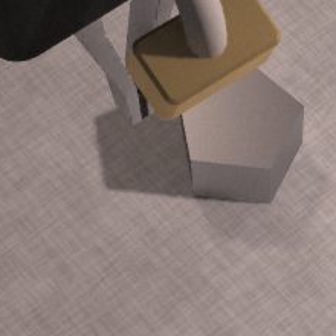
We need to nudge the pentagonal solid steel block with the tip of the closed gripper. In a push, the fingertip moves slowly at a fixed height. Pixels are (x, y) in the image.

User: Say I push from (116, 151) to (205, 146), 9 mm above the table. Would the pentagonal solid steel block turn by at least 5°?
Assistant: No.
